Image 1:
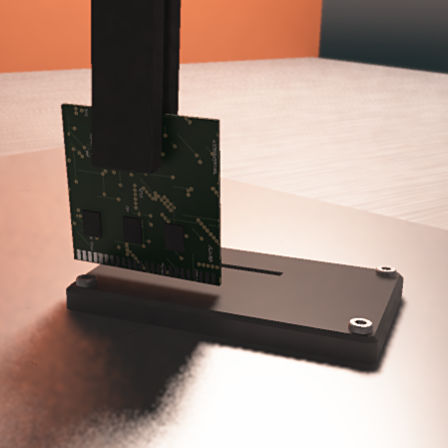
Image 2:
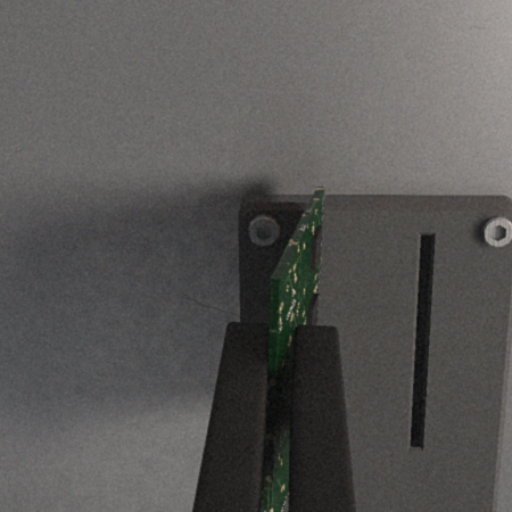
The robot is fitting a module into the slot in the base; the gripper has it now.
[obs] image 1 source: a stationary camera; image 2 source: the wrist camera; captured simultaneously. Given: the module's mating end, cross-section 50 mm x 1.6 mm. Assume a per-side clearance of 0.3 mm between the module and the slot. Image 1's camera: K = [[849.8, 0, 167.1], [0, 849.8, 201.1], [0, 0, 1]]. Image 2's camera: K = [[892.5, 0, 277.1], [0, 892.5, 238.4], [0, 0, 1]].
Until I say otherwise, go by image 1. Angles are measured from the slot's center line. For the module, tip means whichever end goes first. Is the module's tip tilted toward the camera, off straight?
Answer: No.
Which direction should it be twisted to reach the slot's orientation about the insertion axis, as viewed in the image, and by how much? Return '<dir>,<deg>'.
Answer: counterclockwise,2
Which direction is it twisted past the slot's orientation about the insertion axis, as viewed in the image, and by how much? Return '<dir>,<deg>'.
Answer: clockwise,2
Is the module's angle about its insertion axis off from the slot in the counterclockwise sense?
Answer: No.
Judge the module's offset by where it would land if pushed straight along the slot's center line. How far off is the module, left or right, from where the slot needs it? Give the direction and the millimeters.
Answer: 19.2 mm left
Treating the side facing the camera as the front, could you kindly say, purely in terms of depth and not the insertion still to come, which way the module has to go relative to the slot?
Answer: Toward the back
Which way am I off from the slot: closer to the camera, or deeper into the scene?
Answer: Closer to the camera.
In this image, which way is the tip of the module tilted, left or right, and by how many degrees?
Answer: Right, 3 degrees
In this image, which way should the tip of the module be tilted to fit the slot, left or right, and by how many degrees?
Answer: Left, 3 degrees
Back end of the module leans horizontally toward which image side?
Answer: Left
